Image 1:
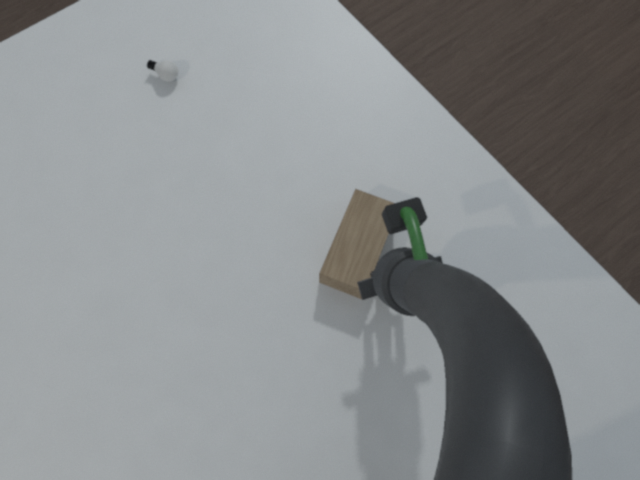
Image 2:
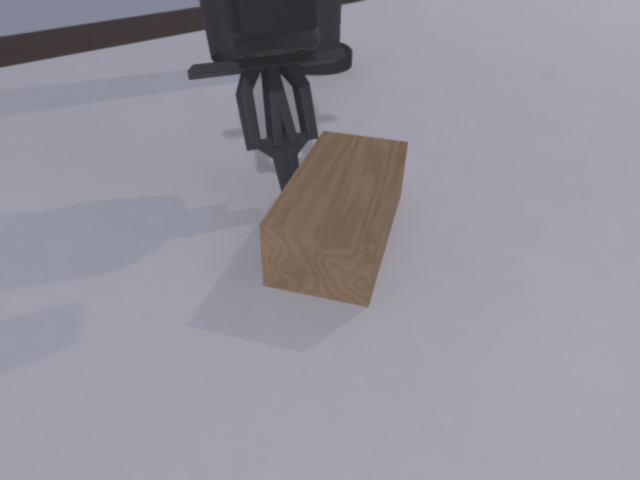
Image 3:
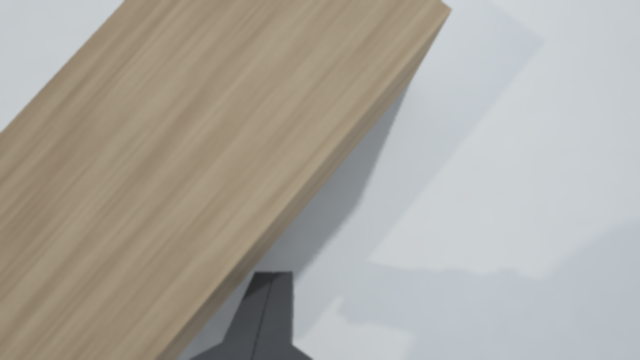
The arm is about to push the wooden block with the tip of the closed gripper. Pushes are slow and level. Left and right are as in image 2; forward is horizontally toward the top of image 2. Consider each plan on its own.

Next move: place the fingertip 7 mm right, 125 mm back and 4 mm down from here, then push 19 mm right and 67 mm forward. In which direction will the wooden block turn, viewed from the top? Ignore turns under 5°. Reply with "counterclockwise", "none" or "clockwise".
none

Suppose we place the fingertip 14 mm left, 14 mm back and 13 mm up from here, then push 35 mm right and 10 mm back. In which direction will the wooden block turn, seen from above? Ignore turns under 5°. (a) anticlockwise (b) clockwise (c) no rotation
c

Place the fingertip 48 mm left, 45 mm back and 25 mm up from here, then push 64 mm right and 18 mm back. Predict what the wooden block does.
It slides, and turns counterclockwise by about 20° (seen from above).

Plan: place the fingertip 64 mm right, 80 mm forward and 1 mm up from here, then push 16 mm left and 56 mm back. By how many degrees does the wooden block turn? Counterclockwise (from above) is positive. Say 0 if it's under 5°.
0

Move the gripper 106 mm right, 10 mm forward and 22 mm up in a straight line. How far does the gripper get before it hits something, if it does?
About 1 mm

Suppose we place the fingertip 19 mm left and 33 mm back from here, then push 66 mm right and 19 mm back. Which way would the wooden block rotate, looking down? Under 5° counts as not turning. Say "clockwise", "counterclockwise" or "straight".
counterclockwise
